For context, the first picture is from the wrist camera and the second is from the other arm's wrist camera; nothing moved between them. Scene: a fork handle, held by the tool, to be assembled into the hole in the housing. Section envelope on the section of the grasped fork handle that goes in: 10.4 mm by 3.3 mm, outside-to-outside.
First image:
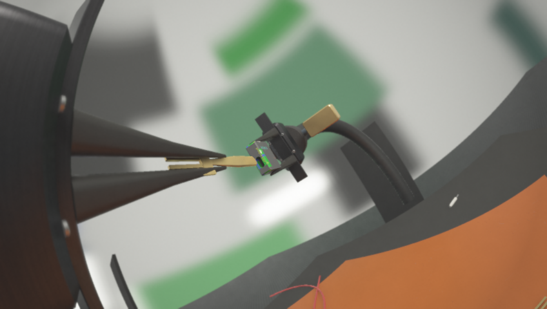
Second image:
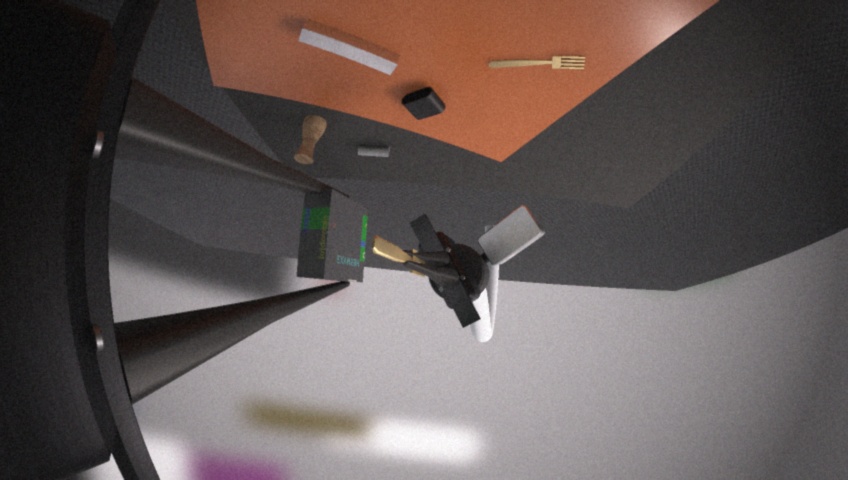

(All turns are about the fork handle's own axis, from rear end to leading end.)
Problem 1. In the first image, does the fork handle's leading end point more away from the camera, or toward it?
Away
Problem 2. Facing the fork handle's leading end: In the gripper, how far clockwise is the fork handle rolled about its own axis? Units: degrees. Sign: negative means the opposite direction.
29
